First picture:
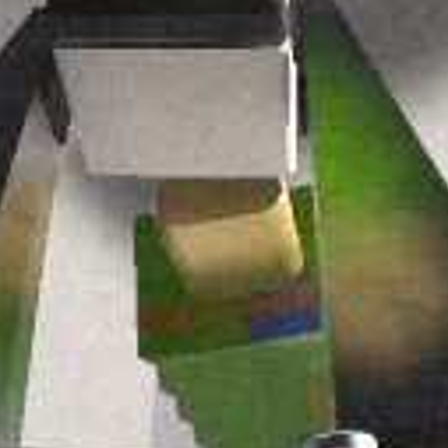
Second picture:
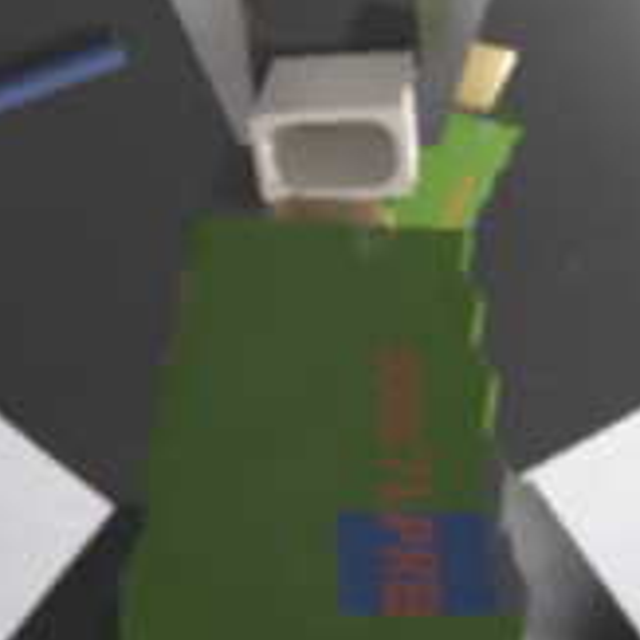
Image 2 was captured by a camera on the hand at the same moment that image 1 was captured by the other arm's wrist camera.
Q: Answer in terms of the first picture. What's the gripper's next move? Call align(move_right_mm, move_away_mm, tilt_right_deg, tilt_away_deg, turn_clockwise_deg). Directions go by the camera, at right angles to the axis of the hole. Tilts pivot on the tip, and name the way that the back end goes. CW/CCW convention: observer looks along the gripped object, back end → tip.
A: align(-1.9, -2.2, -6, 1, -9)
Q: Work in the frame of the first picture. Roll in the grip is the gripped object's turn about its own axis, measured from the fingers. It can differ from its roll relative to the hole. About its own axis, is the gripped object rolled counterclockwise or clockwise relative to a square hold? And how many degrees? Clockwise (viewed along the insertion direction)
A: Clockwise, 9°
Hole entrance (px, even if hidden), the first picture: [195, 127]
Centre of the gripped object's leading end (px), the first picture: [217, 192]
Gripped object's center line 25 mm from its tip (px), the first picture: [242, 267]
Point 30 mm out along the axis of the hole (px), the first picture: [214, 235]
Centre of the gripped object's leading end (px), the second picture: [328, 224]
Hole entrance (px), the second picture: [332, 156]
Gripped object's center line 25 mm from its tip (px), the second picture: [326, 313]
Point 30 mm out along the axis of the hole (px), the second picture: [312, 245]
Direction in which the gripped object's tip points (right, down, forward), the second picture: [-0.04, -0.65, 0.76]
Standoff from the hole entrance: 20 mm
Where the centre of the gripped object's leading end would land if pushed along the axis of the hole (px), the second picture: [340, 166]
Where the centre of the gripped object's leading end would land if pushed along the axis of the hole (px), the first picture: [205, 116]
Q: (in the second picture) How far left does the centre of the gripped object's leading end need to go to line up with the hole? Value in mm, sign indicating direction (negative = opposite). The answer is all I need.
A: 2
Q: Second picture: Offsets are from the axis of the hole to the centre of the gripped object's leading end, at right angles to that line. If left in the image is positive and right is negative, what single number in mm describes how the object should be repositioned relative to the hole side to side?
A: +2 mm
